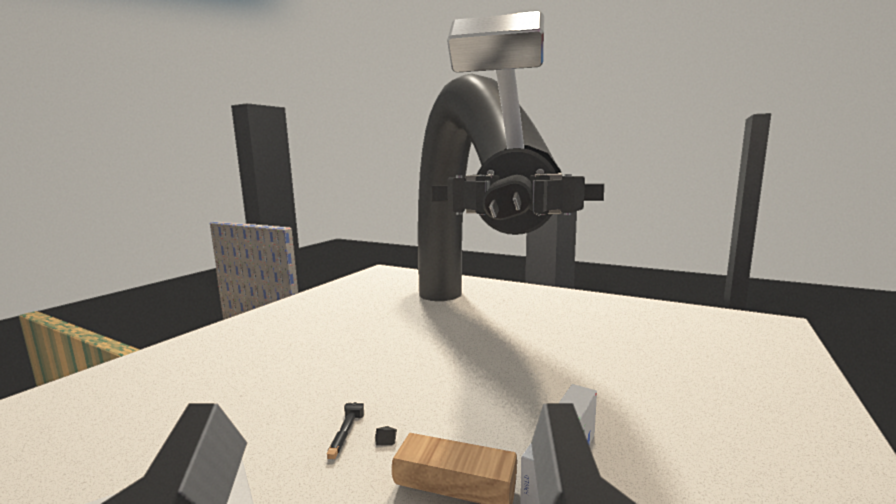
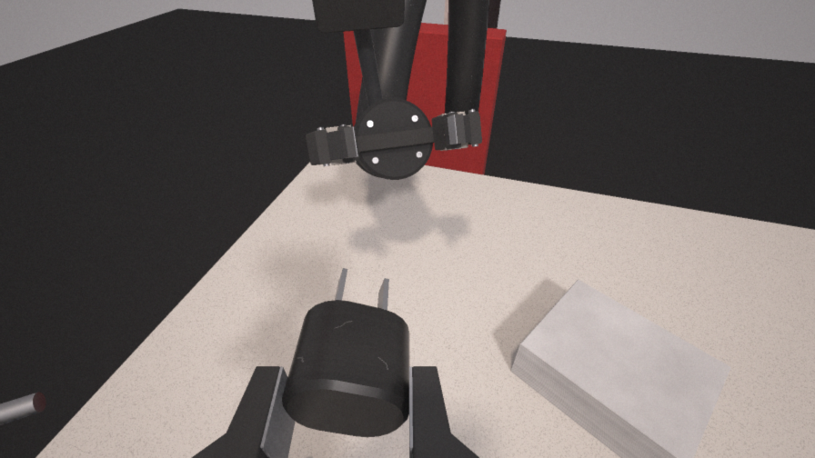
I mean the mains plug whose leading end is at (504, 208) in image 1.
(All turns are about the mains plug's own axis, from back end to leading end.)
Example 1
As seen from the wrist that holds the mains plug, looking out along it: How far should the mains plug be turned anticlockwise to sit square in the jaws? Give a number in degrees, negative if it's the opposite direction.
18
